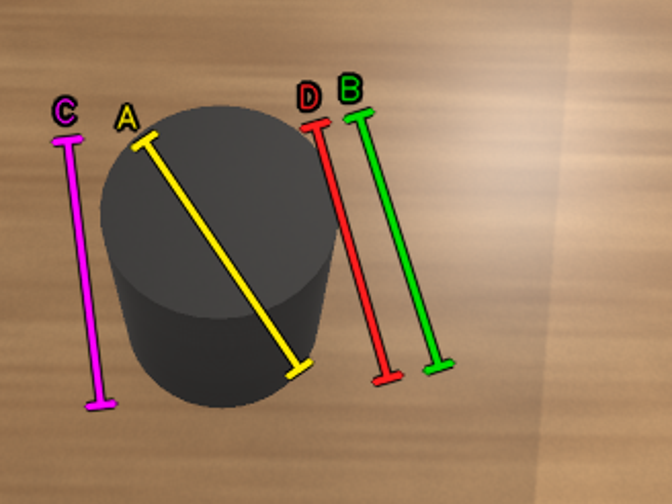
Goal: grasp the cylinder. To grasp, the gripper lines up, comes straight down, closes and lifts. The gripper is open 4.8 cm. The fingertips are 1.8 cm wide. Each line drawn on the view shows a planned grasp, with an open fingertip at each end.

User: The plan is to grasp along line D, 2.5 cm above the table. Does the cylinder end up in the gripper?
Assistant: No.
